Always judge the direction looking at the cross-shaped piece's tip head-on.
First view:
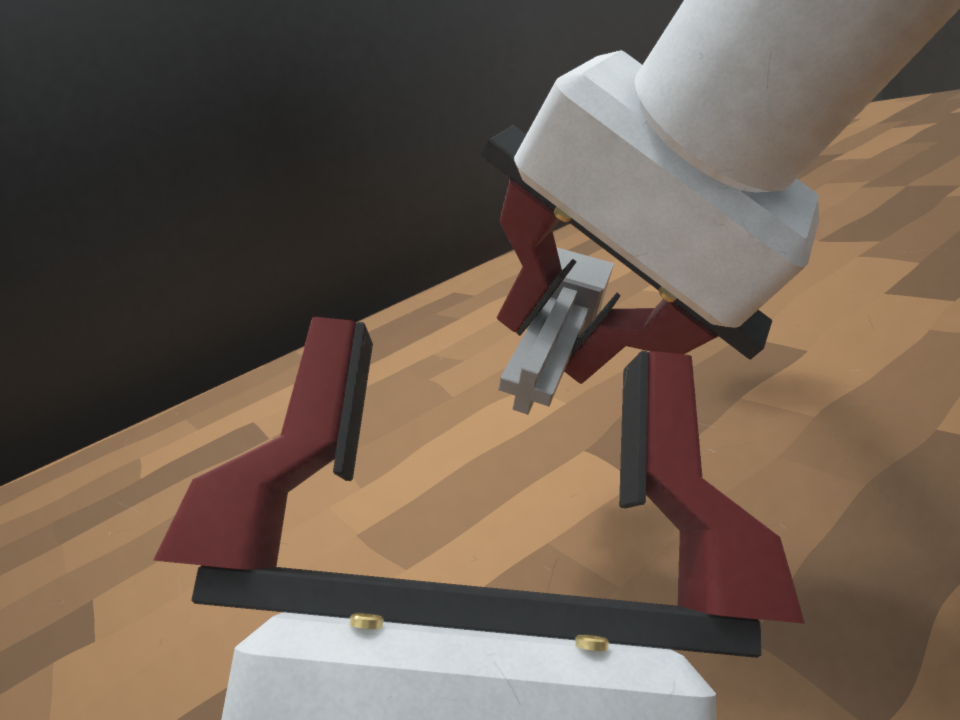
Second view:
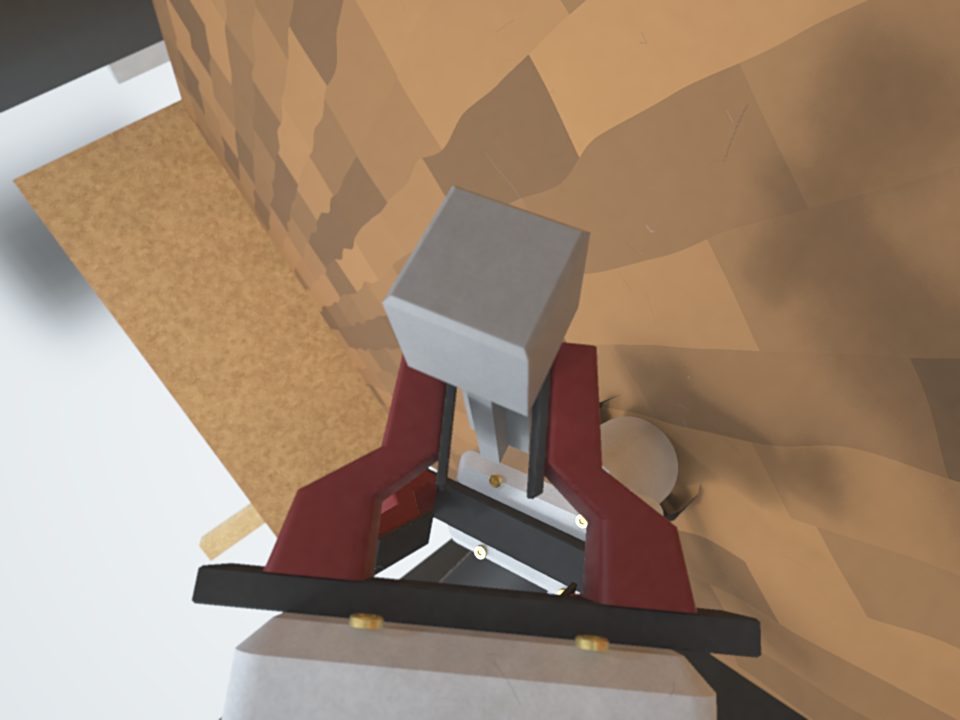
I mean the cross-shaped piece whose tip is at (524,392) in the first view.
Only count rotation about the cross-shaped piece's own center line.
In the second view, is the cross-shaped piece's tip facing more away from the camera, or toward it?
away
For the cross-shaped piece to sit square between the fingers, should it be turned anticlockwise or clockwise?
clockwise
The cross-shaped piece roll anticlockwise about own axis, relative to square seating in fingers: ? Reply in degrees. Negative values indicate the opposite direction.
21
